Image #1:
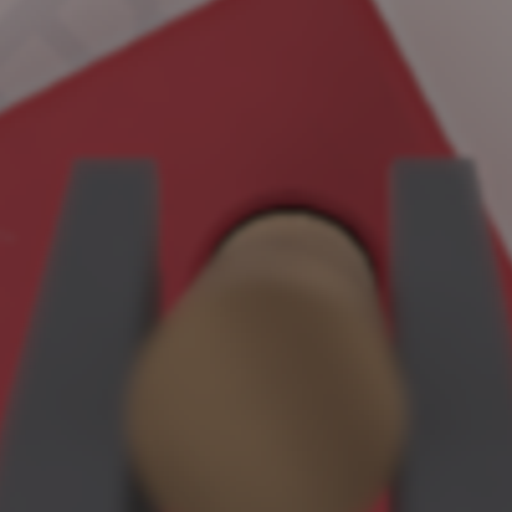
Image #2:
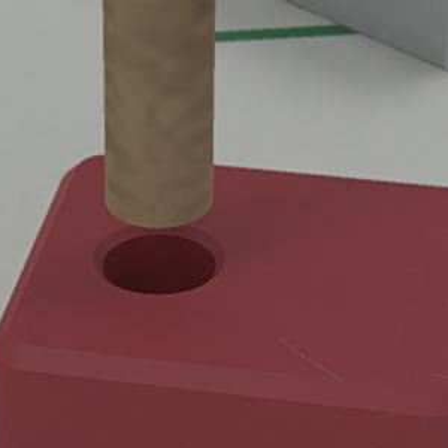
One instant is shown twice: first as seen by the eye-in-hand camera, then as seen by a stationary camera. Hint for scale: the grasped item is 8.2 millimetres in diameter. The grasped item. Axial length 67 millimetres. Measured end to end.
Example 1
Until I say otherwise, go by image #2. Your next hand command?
It's lined up and straight, so guide it straight in.
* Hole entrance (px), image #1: (290, 293)
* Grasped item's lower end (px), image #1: (289, 299)
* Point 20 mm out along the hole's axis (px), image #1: (286, 316)
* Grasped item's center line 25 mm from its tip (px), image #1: (283, 330)
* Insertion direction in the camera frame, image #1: [0.00, -0.01, 1.00]
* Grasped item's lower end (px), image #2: (159, 199)
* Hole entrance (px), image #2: (158, 257)
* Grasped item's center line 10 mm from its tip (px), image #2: (158, 83)
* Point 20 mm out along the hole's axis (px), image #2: (158, 26)
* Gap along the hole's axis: 5 mm
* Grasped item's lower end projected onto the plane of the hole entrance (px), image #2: (159, 257)
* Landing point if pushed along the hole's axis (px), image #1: (290, 294)
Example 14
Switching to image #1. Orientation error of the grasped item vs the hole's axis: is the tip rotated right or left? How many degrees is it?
0.0 deg
